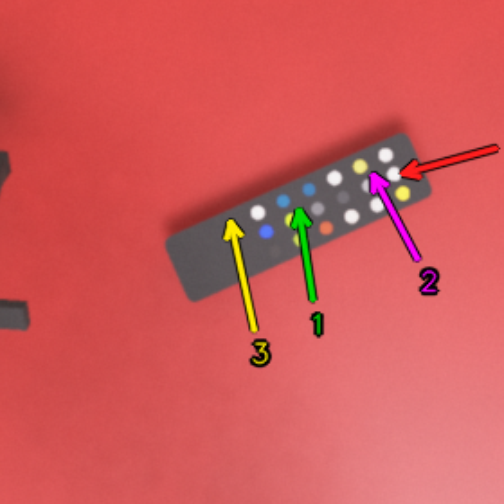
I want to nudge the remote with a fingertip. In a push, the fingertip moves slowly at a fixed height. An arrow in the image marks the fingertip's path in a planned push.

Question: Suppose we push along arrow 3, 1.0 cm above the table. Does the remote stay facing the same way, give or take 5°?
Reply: No
